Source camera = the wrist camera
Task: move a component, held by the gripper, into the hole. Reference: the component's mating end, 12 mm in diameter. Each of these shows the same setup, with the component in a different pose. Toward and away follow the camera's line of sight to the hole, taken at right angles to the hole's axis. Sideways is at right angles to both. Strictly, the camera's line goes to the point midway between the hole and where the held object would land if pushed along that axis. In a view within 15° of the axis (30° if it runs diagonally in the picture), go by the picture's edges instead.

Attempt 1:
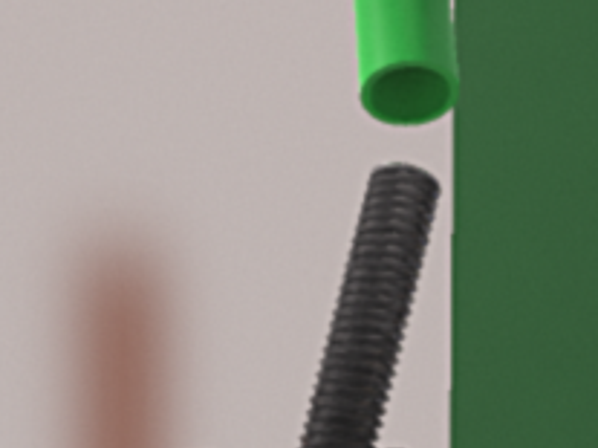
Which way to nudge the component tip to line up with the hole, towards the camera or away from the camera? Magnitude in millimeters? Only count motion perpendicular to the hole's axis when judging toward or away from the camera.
1.3 mm towards

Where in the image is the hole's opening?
(409, 94)

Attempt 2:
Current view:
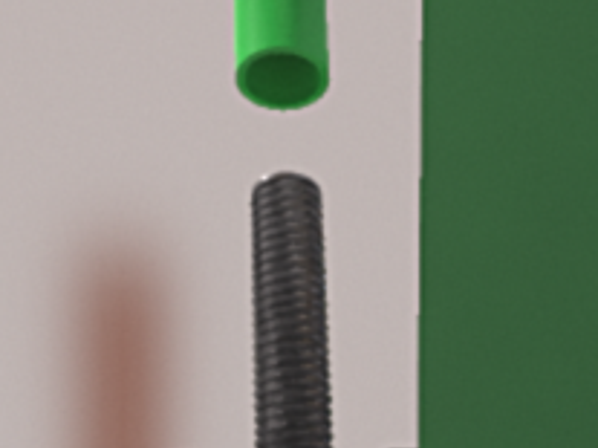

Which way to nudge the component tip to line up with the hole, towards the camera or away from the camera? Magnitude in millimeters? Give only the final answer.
0.0 mm

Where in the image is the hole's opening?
(282, 79)

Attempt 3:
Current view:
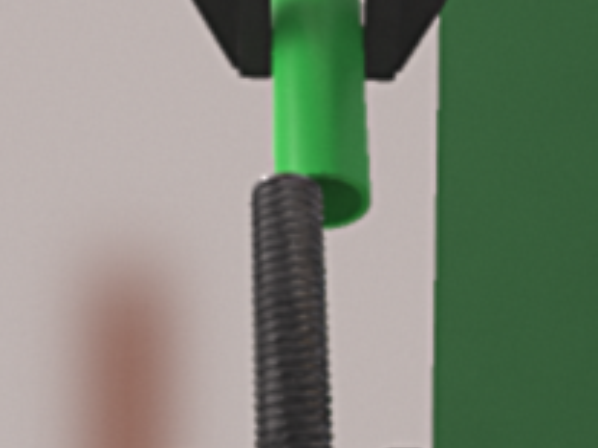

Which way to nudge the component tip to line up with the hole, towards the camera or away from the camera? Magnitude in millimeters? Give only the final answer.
3.5 mm away

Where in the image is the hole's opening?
(323, 202)

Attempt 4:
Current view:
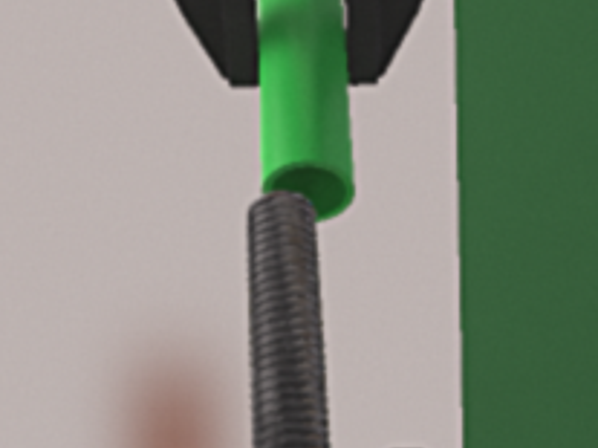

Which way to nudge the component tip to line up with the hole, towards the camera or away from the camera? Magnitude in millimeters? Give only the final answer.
1.7 mm away

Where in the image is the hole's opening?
(308, 192)

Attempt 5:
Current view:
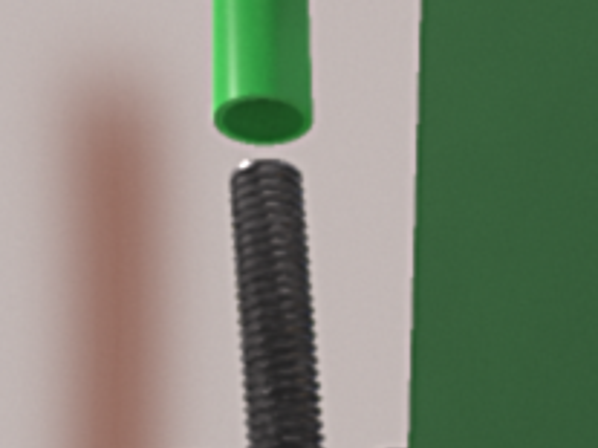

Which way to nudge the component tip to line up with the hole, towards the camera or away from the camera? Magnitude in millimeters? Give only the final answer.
2.0 mm away

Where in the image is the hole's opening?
(263, 120)

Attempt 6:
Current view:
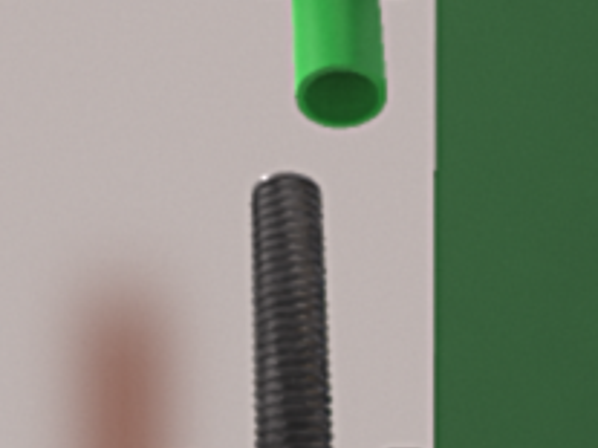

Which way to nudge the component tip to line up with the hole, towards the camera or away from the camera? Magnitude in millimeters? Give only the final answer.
3.6 mm away

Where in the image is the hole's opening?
(341, 97)

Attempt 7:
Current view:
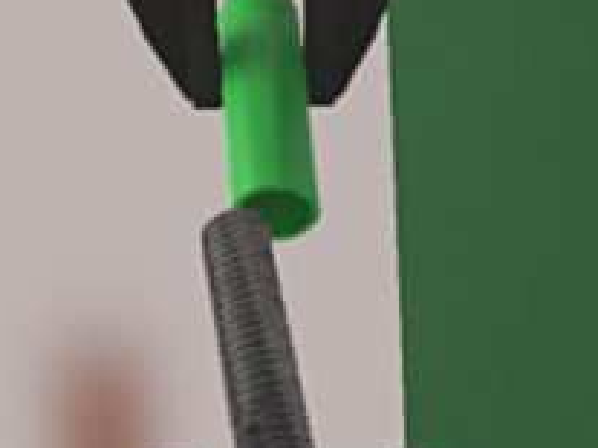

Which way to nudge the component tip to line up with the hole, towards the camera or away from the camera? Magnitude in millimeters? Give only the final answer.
6.3 mm away

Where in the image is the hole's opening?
(275, 214)

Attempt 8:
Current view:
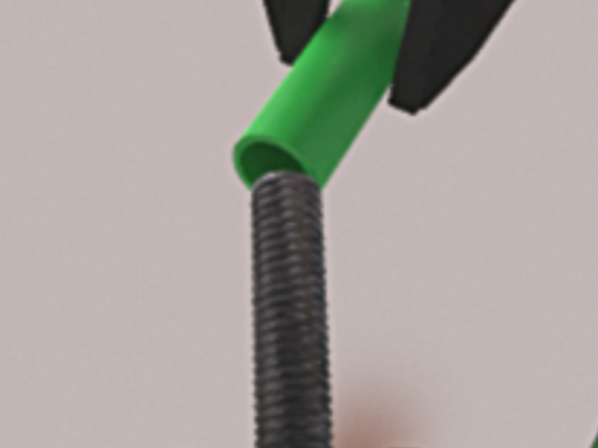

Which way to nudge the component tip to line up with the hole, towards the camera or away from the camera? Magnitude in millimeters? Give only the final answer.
4.4 mm away

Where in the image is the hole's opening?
(275, 173)
